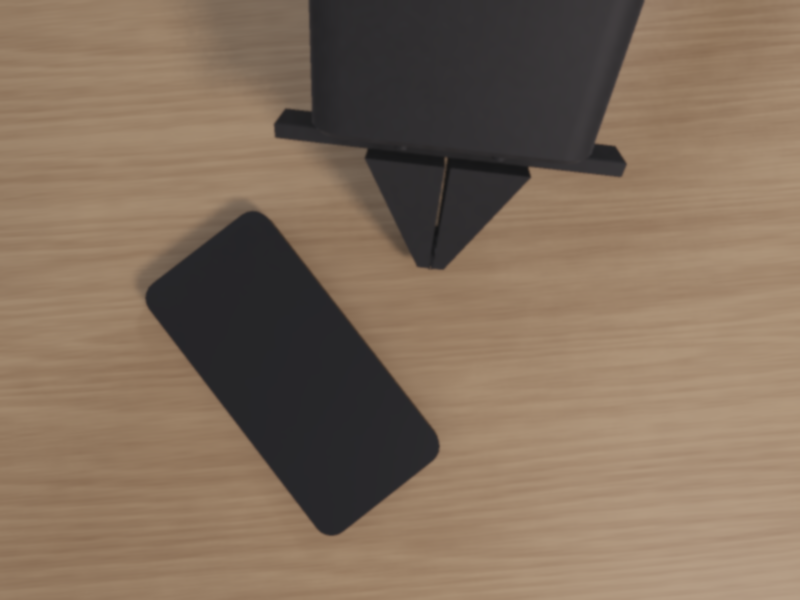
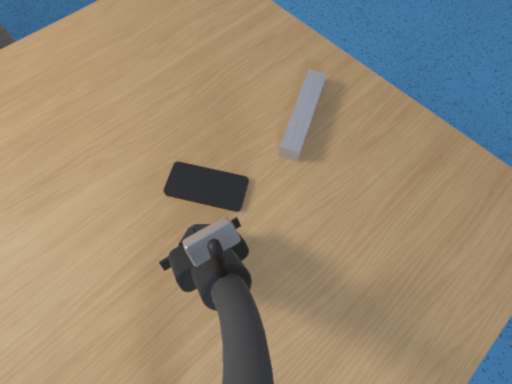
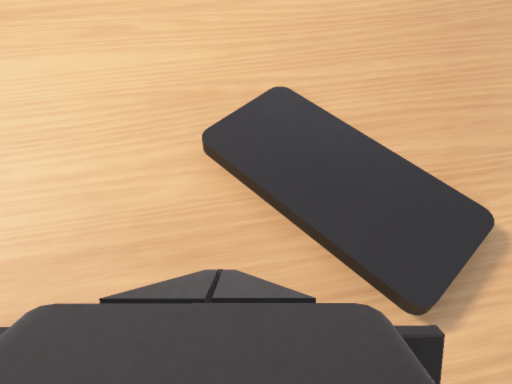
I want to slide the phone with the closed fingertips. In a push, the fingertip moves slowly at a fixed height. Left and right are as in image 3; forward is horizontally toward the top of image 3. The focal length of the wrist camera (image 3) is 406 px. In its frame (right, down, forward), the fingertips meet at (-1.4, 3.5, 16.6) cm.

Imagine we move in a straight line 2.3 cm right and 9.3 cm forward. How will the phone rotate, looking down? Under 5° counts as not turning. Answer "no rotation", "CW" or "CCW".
CW
